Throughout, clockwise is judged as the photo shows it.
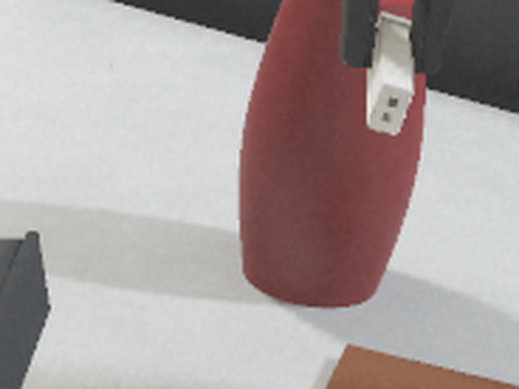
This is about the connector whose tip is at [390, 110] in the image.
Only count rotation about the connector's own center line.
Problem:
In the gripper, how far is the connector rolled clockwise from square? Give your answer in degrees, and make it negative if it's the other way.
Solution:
9
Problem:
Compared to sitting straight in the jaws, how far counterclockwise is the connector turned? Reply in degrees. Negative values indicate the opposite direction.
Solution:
-9
